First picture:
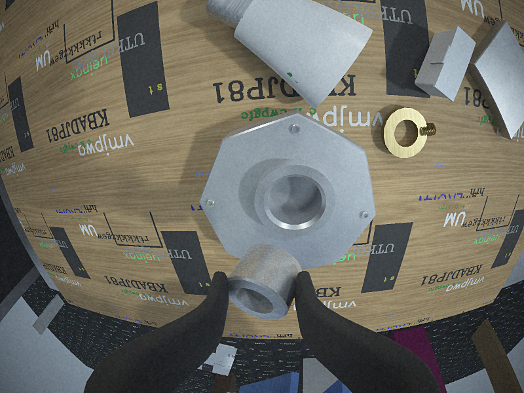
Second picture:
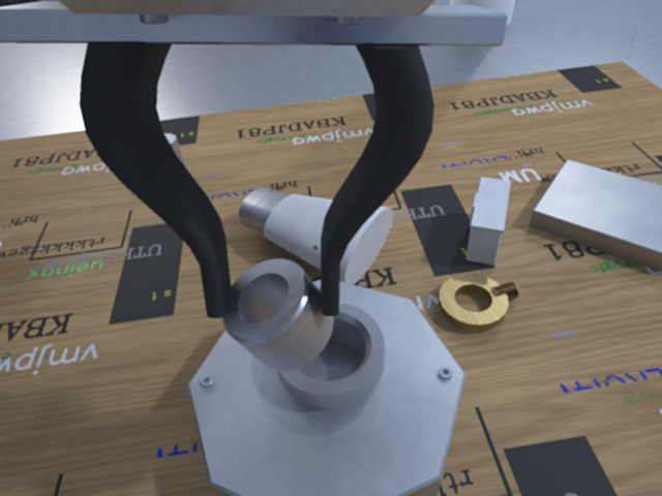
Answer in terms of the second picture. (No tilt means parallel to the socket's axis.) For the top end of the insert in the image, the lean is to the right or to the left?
left
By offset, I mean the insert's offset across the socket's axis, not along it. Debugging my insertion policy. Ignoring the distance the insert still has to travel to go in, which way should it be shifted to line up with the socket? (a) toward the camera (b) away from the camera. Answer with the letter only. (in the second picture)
b
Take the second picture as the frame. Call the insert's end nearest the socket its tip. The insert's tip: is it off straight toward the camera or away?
Away, by 5°.
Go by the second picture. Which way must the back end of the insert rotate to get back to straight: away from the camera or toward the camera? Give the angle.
Away from the camera, 5°
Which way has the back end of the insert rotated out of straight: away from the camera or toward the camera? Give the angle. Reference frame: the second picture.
Toward the camera, 5°
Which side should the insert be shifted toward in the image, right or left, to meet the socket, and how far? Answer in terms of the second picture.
Right, 11.1 mm
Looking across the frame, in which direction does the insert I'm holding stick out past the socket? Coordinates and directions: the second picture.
To the left.
